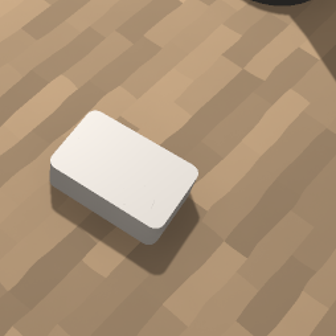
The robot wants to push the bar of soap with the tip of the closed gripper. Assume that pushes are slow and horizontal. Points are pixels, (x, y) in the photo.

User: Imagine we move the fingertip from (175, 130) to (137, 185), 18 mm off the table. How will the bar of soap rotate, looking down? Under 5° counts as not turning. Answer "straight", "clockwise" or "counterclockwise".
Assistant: clockwise
